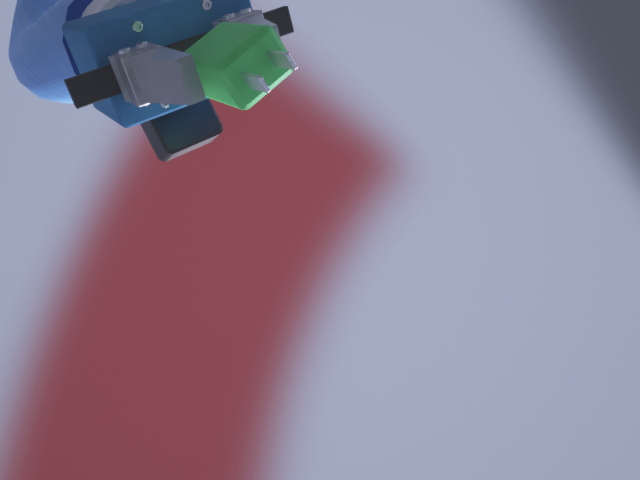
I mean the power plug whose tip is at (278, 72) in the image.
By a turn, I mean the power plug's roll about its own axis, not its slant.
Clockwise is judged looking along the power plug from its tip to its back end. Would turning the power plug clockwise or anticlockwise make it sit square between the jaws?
clockwise
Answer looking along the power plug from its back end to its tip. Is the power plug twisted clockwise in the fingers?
yes
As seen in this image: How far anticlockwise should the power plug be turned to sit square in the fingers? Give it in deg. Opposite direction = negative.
-19
